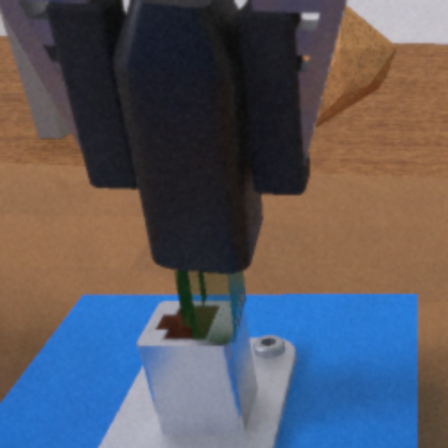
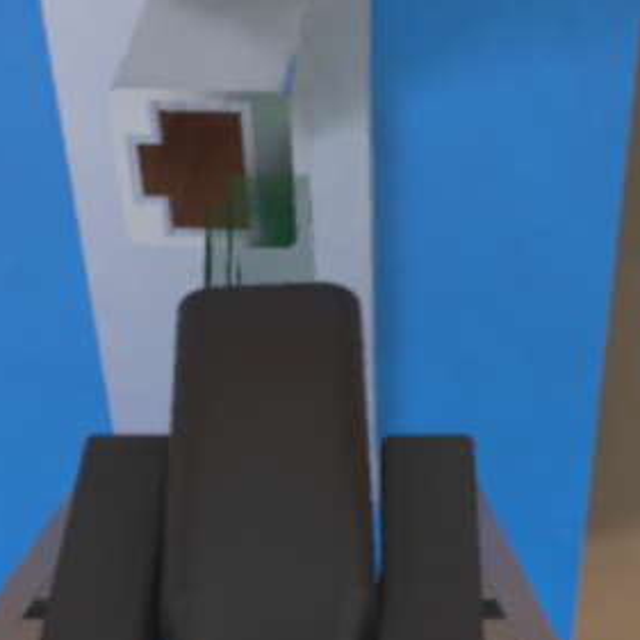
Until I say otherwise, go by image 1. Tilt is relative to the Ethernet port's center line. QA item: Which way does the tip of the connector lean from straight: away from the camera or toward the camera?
The tip leans 11.0° away from the camera.
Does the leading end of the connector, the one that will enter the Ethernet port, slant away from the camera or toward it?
away
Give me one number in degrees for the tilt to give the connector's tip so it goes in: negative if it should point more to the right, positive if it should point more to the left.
-2.6°
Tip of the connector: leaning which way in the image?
Left
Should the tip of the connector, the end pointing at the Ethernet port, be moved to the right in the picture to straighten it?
Yes
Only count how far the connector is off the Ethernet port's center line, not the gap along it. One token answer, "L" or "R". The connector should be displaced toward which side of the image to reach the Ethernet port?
L
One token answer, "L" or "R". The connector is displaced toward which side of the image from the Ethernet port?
R
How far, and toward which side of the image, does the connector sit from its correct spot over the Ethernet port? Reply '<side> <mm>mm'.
right 4.5mm
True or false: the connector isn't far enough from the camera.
True
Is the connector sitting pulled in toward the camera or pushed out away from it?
Pulled in toward the camera, 5.3 mm.
